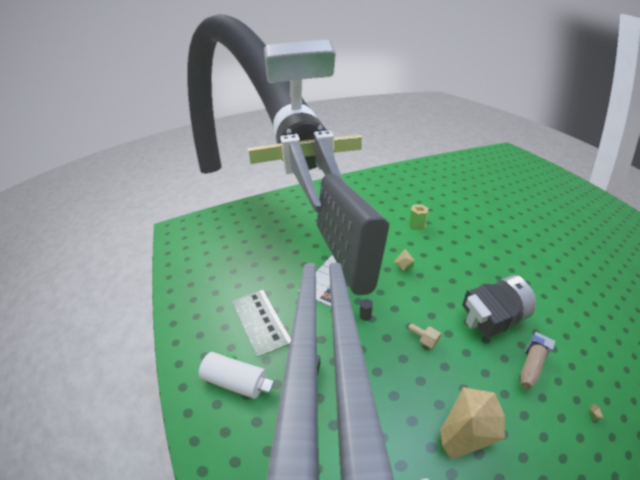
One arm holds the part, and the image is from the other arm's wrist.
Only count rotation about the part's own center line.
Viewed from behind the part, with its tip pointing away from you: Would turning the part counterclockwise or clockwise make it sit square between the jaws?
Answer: Clockwise
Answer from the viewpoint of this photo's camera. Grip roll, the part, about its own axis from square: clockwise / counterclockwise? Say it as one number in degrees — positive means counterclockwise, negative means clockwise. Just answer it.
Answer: -12
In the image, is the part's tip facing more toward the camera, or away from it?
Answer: Toward
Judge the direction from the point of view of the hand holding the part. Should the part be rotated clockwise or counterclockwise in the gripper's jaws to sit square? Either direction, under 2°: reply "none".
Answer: Clockwise
